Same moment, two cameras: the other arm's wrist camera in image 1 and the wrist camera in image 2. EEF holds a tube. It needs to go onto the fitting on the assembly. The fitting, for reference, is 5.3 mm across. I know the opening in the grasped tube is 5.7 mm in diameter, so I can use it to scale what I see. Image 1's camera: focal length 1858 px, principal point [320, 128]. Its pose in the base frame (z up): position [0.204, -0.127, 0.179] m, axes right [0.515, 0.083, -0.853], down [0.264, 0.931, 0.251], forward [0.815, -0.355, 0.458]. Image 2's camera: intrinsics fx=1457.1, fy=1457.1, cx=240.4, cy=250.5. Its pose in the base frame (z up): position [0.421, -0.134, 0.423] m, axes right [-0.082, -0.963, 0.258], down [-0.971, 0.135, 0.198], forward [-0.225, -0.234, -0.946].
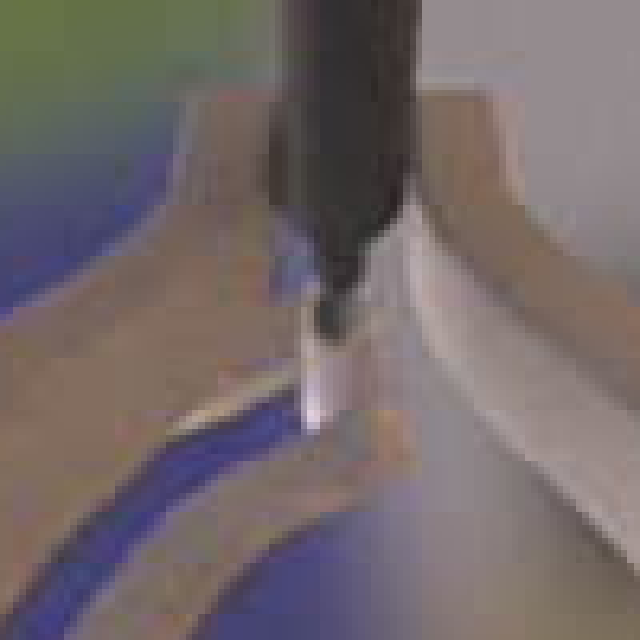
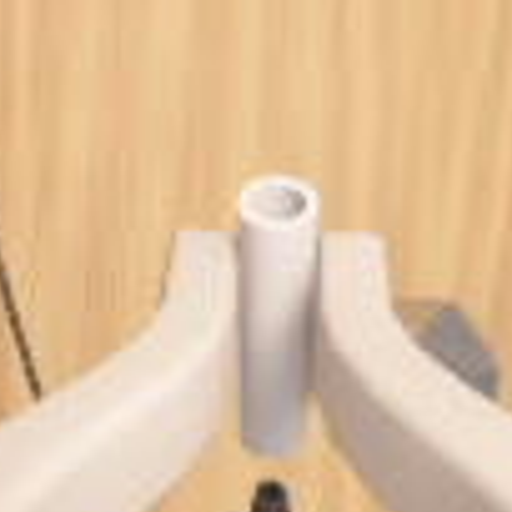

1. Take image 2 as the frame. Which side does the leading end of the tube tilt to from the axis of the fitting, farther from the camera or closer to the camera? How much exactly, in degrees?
0.0 degrees

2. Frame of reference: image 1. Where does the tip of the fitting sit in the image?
[339, 276]

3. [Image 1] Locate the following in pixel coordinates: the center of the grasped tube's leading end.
[339, 314]

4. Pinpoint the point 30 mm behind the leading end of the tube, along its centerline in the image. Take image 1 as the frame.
[339, 399]

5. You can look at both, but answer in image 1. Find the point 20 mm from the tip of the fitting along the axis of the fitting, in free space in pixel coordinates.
[339, 342]

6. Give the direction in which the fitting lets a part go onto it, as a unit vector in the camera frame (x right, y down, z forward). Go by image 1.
[-0.01, -0.41, -0.91]

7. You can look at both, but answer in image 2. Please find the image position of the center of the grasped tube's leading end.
[272, 435]

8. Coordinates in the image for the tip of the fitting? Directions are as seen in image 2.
[270, 492]

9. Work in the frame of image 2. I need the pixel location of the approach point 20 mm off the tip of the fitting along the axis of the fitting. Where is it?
[273, 385]

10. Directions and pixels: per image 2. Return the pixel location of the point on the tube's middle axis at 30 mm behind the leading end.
[276, 250]

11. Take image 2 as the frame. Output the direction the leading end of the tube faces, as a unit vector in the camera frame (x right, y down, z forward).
[0.00, 0.72, 0.69]

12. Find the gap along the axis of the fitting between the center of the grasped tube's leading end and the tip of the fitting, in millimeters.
11.2 mm

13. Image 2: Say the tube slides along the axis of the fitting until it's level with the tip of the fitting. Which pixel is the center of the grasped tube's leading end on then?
[270, 492]

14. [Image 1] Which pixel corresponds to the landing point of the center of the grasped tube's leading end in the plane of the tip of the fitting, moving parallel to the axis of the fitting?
[339, 276]
